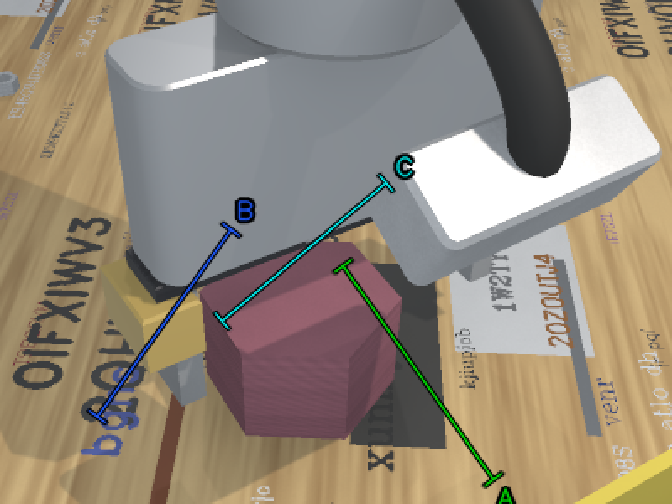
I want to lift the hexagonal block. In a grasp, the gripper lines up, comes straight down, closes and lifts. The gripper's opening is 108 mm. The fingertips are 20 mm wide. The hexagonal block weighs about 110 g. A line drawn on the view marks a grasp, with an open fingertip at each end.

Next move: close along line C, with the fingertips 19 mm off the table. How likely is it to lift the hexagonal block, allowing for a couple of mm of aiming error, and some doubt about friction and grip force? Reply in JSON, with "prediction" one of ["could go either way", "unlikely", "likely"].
{"prediction": "unlikely"}
